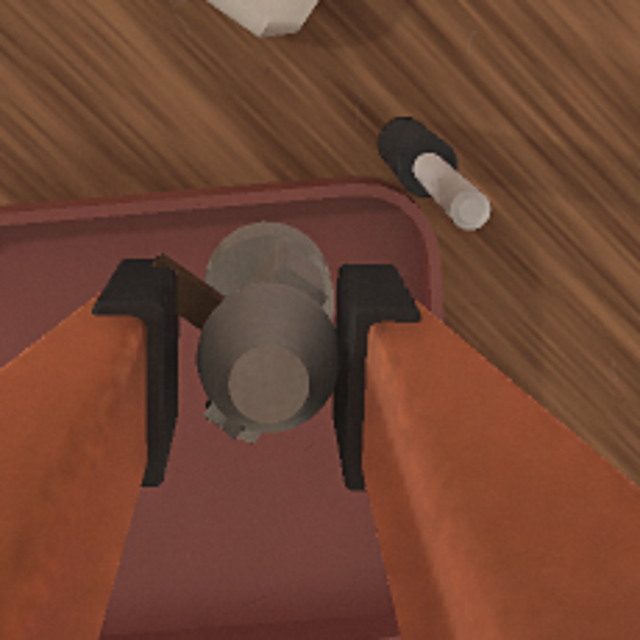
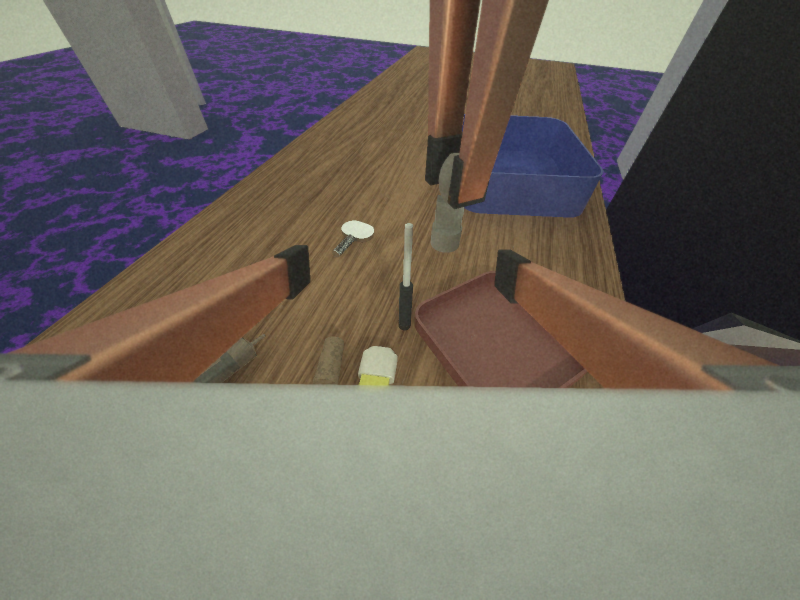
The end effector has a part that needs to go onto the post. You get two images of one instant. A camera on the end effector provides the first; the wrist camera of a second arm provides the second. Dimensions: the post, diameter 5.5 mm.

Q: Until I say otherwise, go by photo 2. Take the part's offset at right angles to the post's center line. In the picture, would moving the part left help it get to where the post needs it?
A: Yes
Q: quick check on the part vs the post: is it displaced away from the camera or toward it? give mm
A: toward the camera, 18 mm
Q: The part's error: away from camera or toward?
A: Toward the camera.
